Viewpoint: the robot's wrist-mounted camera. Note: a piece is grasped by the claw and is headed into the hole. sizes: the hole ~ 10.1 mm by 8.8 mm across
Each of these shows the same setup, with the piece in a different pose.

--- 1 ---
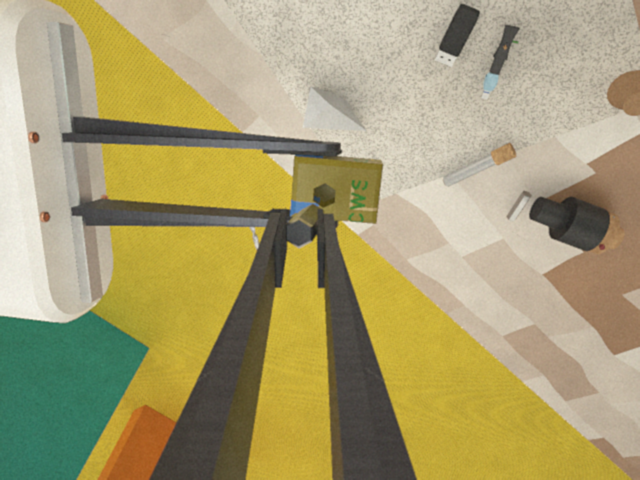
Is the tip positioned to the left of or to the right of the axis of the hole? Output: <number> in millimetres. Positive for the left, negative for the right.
+3.2

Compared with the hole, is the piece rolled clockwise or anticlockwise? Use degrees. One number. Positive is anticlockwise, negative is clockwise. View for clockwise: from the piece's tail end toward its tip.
+4

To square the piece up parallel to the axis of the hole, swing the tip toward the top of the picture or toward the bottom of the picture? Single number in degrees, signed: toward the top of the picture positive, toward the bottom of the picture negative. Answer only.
+4
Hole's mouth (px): (324, 195)

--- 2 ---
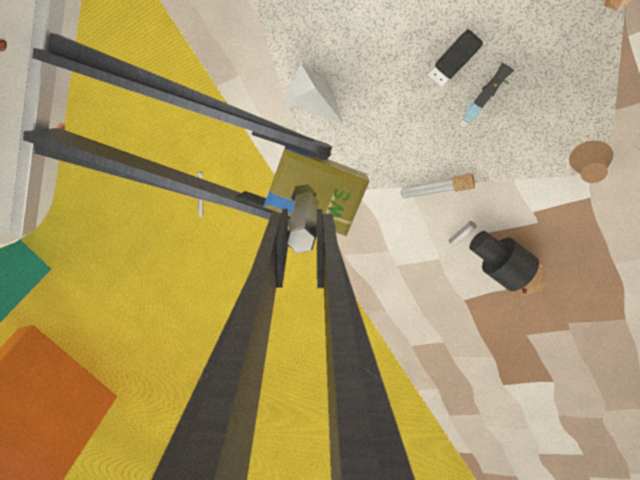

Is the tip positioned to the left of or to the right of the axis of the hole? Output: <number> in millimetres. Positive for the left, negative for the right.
-1.1

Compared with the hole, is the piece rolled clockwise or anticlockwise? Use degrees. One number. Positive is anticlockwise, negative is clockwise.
+6

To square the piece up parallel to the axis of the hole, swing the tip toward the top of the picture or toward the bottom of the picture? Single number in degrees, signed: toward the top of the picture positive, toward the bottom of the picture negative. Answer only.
-6
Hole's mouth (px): (303, 196)

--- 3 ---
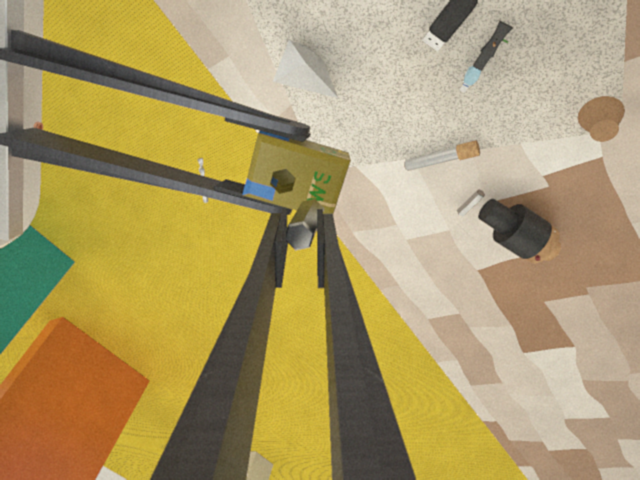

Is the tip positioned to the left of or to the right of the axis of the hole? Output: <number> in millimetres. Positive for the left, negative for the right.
-11.9

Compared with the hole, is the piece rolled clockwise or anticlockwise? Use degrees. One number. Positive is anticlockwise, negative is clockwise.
+1

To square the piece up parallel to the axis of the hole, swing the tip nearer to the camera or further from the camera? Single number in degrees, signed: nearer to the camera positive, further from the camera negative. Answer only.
+4
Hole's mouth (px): (282, 181)

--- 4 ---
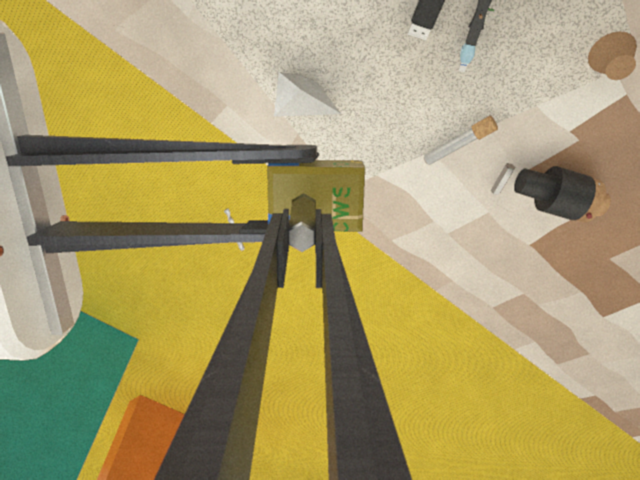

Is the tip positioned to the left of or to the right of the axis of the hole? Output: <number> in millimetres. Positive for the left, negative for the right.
0.0

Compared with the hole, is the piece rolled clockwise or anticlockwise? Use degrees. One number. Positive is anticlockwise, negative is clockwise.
0

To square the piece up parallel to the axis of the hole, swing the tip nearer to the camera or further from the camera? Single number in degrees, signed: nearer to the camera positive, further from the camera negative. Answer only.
0
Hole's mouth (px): (303, 206)

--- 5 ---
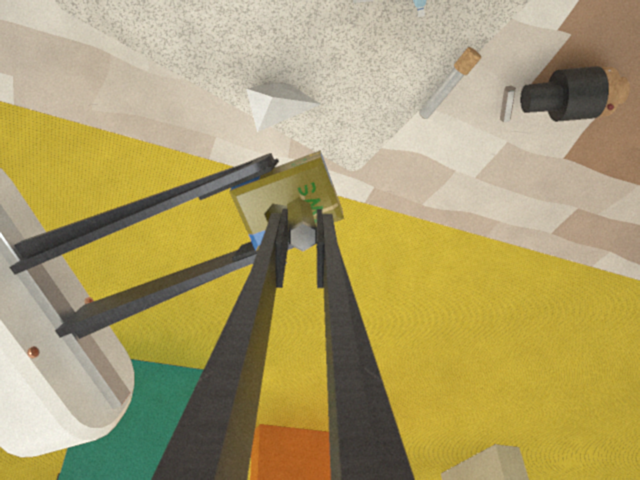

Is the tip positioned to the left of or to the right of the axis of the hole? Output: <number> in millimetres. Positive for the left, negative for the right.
-7.0

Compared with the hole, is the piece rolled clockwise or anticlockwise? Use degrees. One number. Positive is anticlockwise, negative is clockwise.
-21

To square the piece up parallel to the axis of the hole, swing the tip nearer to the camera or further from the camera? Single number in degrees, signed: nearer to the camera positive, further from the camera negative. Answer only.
+2
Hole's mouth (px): (277, 216)
